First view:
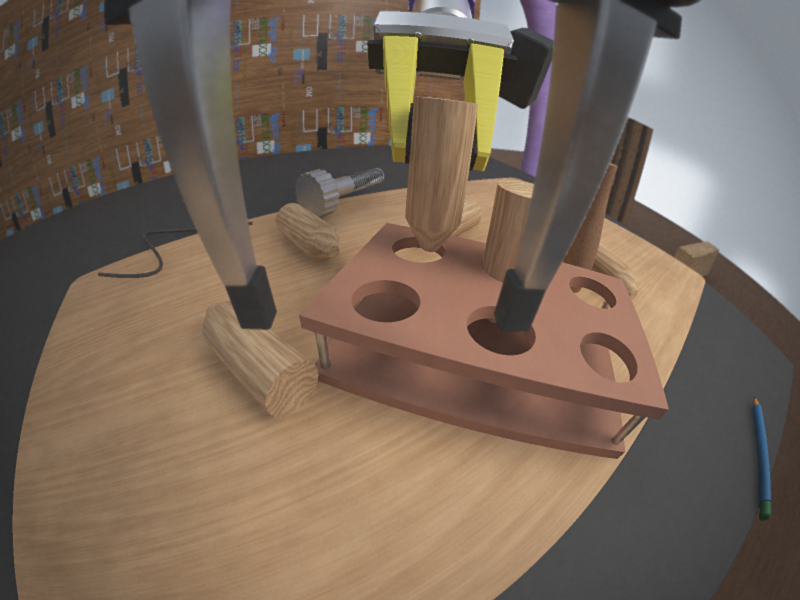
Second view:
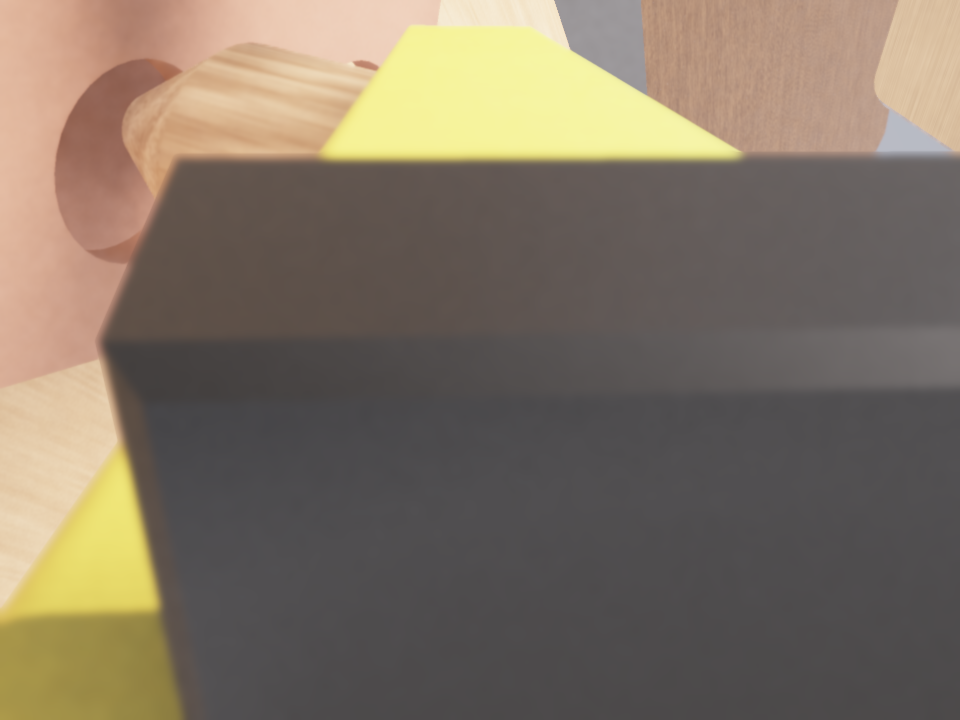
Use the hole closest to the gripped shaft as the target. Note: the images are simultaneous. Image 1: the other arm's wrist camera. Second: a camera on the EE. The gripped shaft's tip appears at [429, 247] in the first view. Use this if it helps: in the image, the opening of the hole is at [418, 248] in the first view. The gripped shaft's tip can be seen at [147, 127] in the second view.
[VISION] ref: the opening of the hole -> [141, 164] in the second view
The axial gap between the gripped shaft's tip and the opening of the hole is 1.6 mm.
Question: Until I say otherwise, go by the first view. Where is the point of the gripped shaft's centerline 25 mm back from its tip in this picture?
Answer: [434, 205]
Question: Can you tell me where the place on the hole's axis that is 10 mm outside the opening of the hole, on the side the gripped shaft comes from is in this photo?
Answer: [420, 232]
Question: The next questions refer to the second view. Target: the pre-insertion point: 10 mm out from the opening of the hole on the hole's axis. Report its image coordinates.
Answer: [192, 182]
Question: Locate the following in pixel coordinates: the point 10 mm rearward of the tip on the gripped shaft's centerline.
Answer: [200, 143]
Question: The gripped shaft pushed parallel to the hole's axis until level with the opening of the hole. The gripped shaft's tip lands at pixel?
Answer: [139, 124]
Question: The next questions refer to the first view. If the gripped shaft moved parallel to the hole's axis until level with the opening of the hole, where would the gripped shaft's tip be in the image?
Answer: [429, 250]
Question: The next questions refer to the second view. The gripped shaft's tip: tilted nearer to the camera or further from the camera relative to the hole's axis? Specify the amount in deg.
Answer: 0 deg
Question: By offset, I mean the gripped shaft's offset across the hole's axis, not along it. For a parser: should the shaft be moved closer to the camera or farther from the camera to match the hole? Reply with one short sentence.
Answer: It should be moved farther from the camera.
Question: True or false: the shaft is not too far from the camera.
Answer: True
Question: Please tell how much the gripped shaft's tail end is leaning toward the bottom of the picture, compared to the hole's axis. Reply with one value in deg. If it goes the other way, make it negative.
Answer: -1
